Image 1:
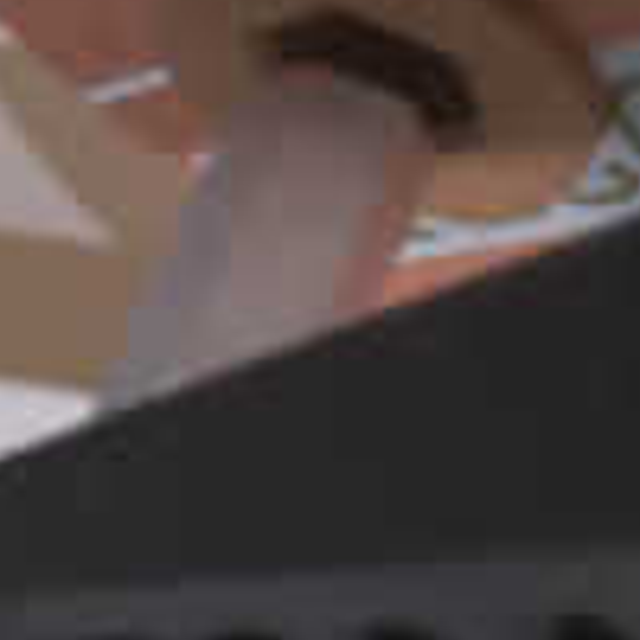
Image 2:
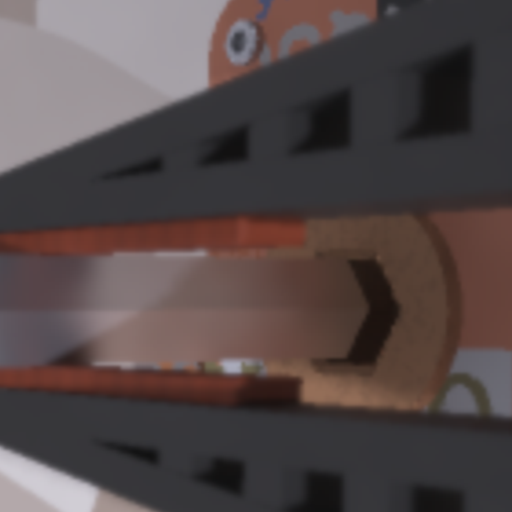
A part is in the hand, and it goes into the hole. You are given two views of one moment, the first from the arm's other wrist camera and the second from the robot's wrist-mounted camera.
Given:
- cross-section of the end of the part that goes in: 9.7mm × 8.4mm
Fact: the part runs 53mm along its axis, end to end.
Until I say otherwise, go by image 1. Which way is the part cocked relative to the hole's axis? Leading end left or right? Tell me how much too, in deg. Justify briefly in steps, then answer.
Leading end at [346, 114]
10 mm back along its center line: [262, 296]
If it were straight, that would be at [261, 296]
The difference has a component of 0.9 px right
At about 22.04 px/mm, that's 0.9 / 22.04 = 0.0 mm
Its back end leans asin(0.0 / 10) = 0° that way
Answer: 0°
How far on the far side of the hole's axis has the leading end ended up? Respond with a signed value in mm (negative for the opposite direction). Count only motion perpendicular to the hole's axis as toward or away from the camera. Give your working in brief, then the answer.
Image 1: leading end at [346, 114], hole at [366, 88]
Image 2: leading end at [329, 307], hole at [344, 312]
Let g be the gap along the axis, d the offset away from image 1's camera, and s the offset to the right in image 1
s ≈ -0.3 mm
In image 1 it looks 1.4 mm out along the axis: 0.87 g + 0.5 d = 1.4
In image 2 it looks -0.4 mm across the axis (down is positive): 0.54 d + 0.84 s = -0.4
Solving: g = 1.8 mm, d = -0.3 mm
Answer: -0.3
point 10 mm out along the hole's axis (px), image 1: [281, 269]
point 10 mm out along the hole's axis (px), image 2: [257, 312]
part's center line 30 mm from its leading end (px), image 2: [47, 310]
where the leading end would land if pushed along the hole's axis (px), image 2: [344, 307]
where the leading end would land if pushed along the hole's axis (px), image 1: [360, 84]
